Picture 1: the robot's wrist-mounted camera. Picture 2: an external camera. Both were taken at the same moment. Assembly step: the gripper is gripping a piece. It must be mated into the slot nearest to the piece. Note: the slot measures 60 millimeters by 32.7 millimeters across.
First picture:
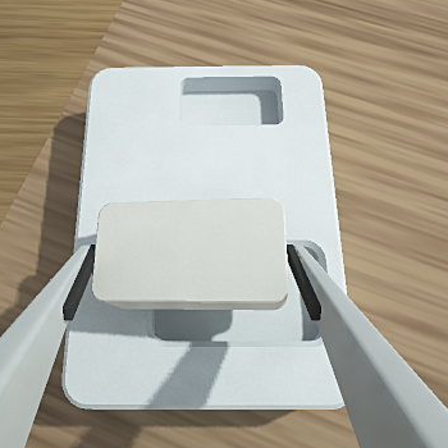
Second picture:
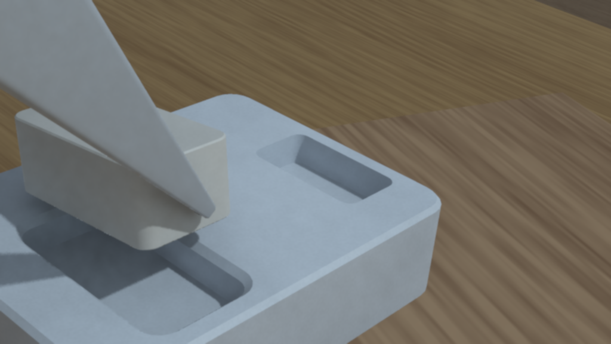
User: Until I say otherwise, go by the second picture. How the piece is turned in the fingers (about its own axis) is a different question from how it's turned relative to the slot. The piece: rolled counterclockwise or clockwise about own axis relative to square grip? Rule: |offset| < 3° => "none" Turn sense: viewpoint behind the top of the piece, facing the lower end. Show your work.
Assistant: Across its lower end, its midline runs from (79, 219) to (167, 184)
Square in the fingers, that would run from (80, 219) to (166, 183)
So it's rolled about 1° clockwise
Answer: none
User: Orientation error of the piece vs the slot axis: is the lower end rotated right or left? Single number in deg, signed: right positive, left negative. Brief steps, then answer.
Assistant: Lower end at (124, 201)
10 mm back along its center line: (121, 167)
If it were straight, that would be at (124, 169)
The difference has a component of 3.5 px left
At about 3.75 px/mm, that's 3.5 / 3.75 = 0.9 mm
Its top leans asin(0.9 / 10) = 5° that way, so its lower end points right
Answer: +5
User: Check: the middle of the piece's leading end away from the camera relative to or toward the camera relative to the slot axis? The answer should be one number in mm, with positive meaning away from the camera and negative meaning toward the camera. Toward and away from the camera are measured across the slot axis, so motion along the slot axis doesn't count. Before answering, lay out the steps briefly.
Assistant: Lower end at (124, 201), slot at (131, 255)
Gap along the axis ≈ 7.3 mm
Pushed straight in, it lands at (124, 223)
Its miss has a component of 32.4 px away from the camera
Scale that way ≈ 2.04 px/mm
Offset = 32.4 / 2.04 = 15.9 mm
Answer: +15.9
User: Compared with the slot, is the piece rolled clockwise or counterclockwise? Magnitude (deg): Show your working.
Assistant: Across its lower end, its midline runs from (79, 219) to (167, 184)
Matched to the slot, that would run from (79, 219) to (166, 183)
So it's rolled about 1° clockwise
Answer: clockwise, 1°
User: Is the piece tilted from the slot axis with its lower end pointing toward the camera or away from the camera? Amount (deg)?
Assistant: toward, 7°
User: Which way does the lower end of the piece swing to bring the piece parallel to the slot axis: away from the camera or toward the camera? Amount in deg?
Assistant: away, 7°
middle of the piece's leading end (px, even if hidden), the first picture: (199, 263)
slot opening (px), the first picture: (237, 291)
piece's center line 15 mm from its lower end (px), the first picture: (191, 254)
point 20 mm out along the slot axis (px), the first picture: (242, 282)
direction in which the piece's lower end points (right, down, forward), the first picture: [0.17, 0.35, 0.92]
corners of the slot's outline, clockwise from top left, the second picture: (13, 229), (110, 190), (253, 283), (156, 336)
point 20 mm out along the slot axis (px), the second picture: (131, 191)
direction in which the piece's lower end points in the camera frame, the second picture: [0.02, 0.91, 0.40]
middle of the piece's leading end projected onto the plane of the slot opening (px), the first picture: (199, 267)
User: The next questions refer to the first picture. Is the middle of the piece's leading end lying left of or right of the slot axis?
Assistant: left
